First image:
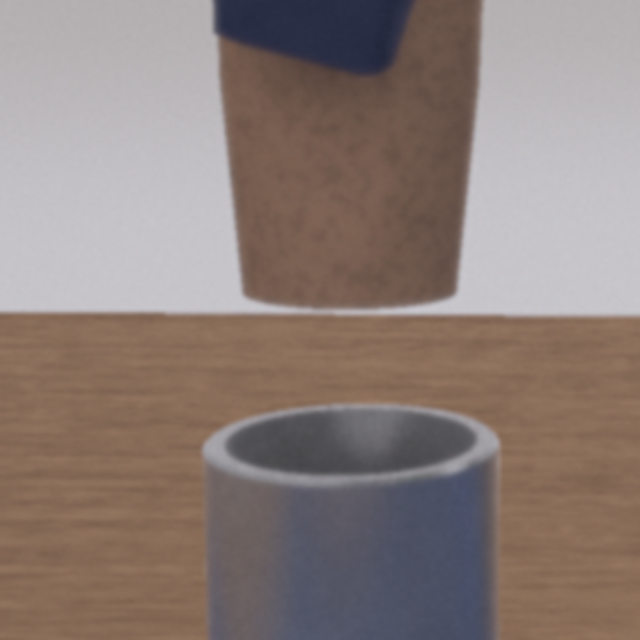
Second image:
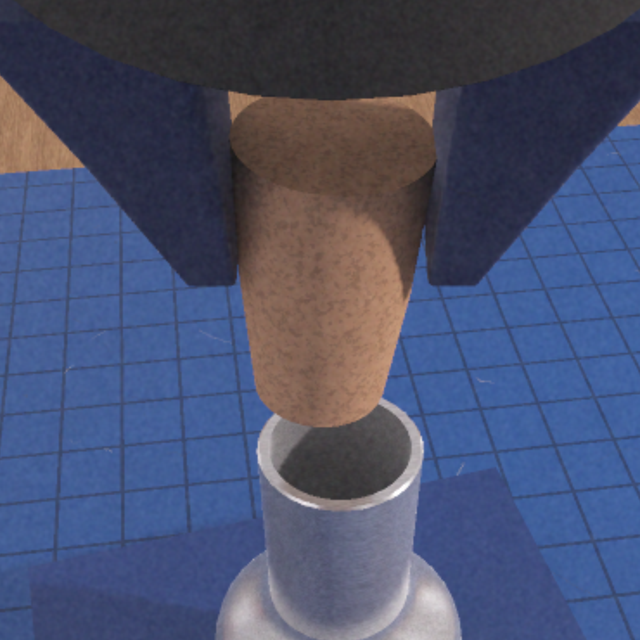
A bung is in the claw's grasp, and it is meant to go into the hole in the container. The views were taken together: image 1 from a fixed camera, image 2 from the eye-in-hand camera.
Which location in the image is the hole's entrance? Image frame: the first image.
[351, 440]
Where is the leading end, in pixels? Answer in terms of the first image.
[350, 291]
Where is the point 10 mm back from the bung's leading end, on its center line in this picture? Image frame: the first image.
[350, 186]
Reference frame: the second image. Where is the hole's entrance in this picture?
[340, 445]
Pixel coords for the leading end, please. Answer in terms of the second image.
[319, 381]
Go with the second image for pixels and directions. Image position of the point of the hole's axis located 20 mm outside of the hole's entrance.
[341, 353]
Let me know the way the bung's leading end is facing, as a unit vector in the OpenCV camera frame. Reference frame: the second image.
[-0.06, 0.61, 0.79]
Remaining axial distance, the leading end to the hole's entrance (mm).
15.4 mm
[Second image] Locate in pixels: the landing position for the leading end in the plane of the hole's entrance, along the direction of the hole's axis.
[320, 449]
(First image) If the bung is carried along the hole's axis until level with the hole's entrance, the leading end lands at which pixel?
[352, 450]
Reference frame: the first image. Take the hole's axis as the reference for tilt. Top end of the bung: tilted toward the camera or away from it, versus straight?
Away
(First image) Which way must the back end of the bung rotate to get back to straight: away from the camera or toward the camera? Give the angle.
Toward the camera, 3°
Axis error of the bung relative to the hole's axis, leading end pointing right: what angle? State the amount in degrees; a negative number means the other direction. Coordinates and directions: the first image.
-1
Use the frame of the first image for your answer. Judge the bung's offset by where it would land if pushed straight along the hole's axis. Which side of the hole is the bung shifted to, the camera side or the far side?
The camera side, 3.5 mm.
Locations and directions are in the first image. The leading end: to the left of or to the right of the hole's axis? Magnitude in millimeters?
0.1 mm right
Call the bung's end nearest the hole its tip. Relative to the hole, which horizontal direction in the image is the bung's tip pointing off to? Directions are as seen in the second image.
Left
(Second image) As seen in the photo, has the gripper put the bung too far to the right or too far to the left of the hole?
It has put it too far to the left.
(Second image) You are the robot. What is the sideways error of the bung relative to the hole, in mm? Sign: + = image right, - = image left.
-3.3 mm
